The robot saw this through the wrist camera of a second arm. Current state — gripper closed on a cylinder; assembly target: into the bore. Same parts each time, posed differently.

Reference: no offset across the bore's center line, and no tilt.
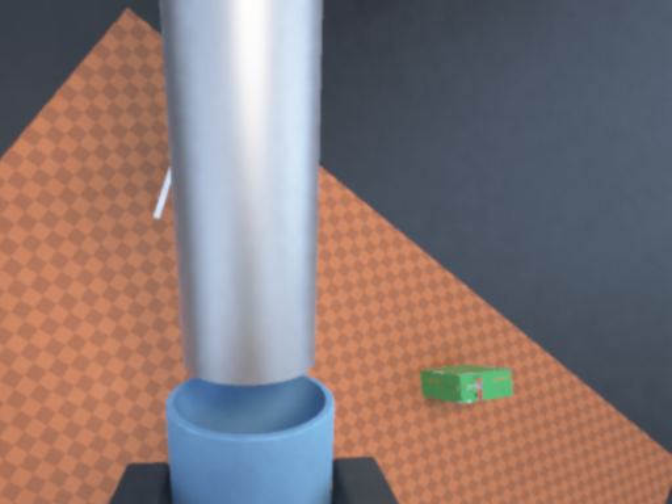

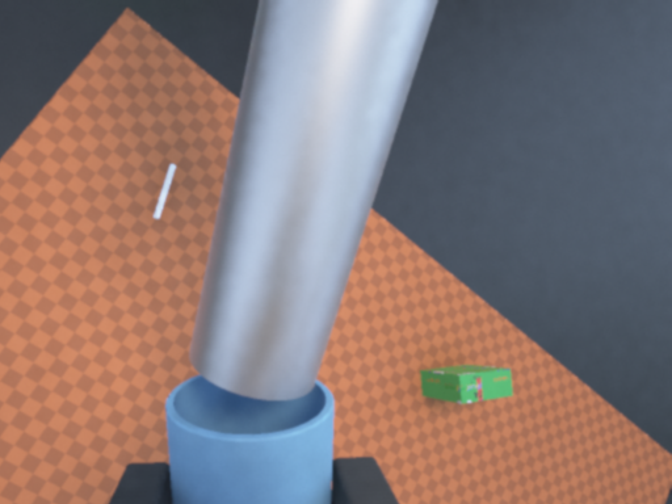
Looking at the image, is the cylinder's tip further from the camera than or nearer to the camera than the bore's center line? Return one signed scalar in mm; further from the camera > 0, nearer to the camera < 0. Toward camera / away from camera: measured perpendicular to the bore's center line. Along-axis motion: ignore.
1.9
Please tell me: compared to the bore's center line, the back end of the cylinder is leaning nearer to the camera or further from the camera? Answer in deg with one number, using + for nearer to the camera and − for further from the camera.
6
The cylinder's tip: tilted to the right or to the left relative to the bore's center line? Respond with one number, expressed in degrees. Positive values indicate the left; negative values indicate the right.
14
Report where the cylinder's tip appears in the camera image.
(252, 364)
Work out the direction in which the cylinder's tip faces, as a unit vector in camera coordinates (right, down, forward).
[-0.23, 0.92, 0.33]

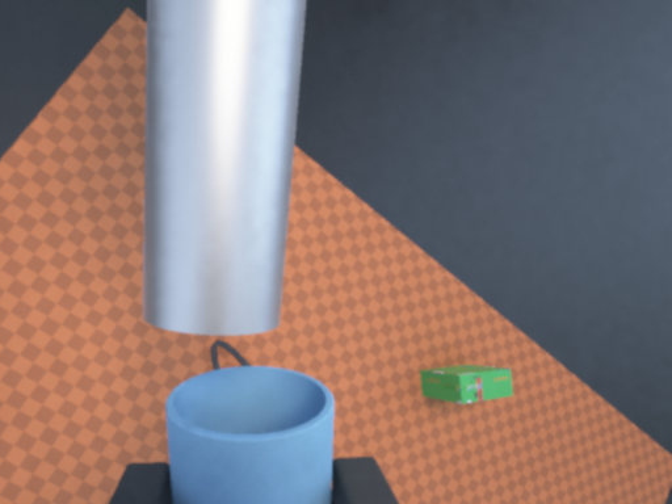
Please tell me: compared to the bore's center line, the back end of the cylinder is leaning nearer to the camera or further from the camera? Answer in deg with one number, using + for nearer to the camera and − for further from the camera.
-2
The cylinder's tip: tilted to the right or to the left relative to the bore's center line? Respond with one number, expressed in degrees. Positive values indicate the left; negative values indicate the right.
5
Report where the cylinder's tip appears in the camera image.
(212, 318)
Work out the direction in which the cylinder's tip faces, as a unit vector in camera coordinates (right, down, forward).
[-0.07, 0.98, 0.20]

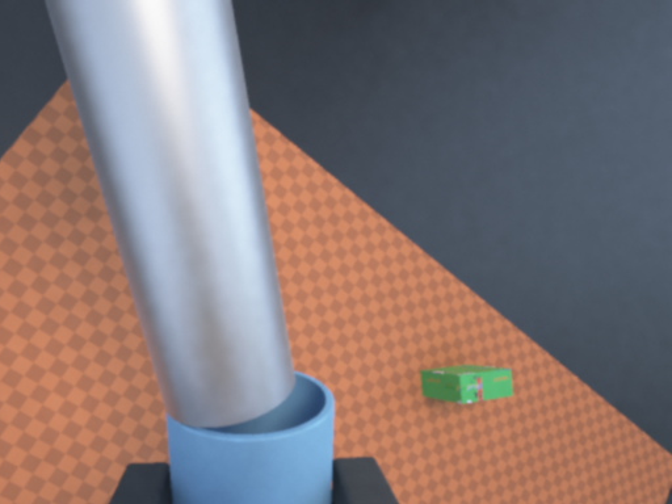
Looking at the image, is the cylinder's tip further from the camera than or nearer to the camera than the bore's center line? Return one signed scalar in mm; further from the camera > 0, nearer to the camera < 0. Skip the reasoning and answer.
-1.7
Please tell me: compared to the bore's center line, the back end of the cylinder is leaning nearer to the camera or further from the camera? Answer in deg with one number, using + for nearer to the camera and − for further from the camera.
5
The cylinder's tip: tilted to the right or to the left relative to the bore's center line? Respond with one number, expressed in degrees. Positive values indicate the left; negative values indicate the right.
-10
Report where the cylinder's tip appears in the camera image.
(229, 387)
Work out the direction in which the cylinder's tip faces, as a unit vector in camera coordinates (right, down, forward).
[0.18, 0.93, 0.33]

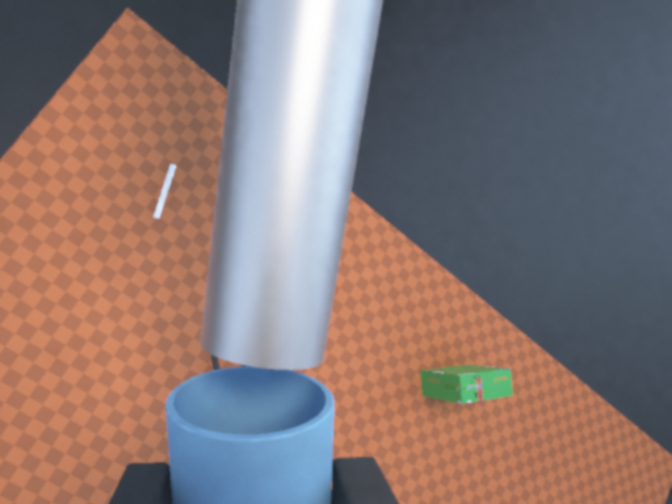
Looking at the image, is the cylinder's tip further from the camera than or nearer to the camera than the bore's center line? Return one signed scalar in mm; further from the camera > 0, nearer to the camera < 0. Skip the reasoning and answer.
6.1
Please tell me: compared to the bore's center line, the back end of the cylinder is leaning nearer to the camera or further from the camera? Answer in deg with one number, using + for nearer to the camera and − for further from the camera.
-4
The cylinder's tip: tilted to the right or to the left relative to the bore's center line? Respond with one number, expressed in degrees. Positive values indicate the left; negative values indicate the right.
8
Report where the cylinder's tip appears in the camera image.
(261, 349)
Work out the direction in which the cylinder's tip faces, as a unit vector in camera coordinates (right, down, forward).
[-0.13, 0.98, 0.18]

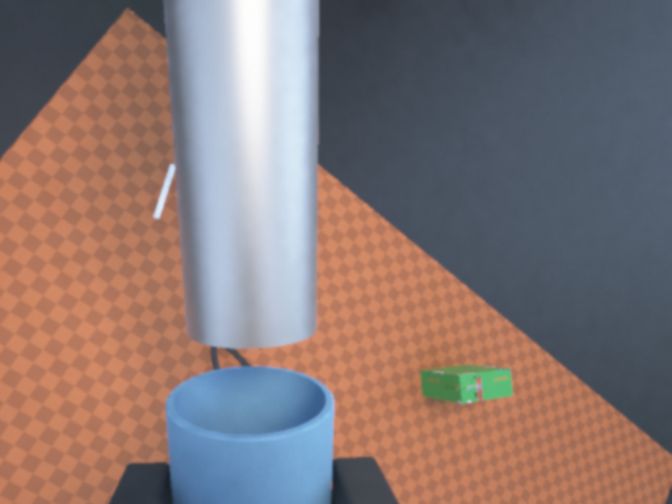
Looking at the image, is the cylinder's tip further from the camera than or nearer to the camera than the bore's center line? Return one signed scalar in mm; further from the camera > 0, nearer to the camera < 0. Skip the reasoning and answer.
3.2
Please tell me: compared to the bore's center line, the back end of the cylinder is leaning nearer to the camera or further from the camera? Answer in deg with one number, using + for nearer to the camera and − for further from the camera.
-1
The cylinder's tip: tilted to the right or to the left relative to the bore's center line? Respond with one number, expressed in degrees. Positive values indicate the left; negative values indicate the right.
-1
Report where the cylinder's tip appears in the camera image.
(251, 328)
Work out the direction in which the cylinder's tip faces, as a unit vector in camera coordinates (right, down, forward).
[0.03, 0.97, 0.23]

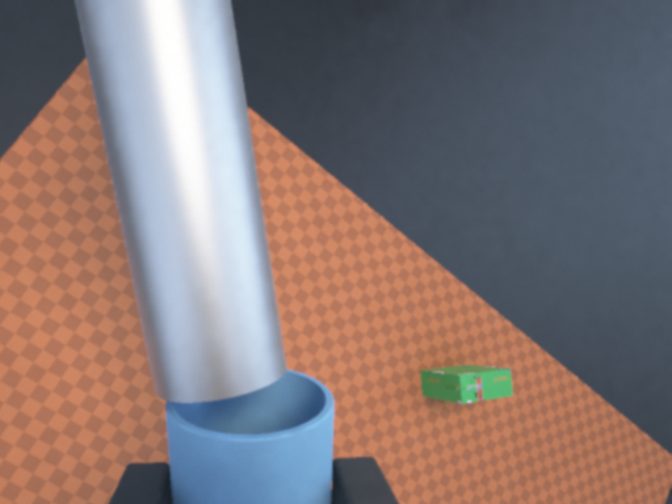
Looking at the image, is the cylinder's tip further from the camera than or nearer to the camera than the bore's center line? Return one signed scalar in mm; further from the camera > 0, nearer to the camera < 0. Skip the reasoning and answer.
-1.2
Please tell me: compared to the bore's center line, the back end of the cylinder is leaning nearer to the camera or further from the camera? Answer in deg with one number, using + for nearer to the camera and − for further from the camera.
-6
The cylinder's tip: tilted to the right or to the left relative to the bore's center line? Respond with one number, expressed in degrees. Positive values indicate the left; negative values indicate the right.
-8
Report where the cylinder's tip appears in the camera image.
(221, 376)
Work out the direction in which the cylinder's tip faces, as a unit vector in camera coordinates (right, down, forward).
[0.16, 0.98, 0.15]

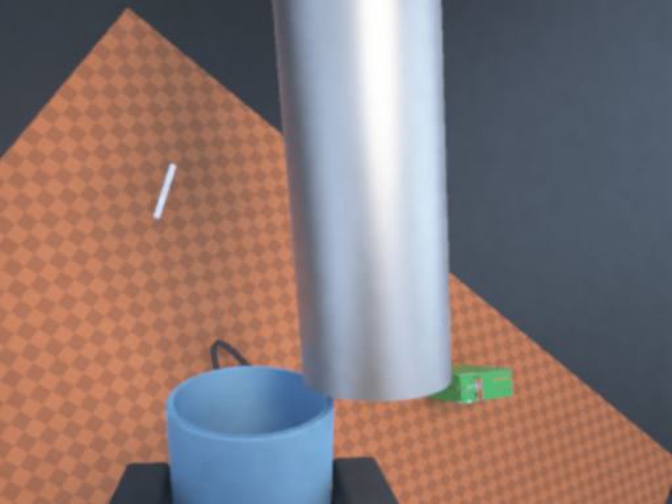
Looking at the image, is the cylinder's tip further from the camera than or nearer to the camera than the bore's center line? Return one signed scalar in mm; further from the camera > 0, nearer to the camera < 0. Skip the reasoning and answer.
-3.1
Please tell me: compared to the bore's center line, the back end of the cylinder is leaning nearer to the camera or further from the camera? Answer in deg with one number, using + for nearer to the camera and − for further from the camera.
-5
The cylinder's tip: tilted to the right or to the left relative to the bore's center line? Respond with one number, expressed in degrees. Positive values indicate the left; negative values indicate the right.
-5
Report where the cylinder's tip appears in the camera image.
(373, 376)
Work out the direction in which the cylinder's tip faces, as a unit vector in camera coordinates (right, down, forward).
[0.09, 0.99, 0.14]
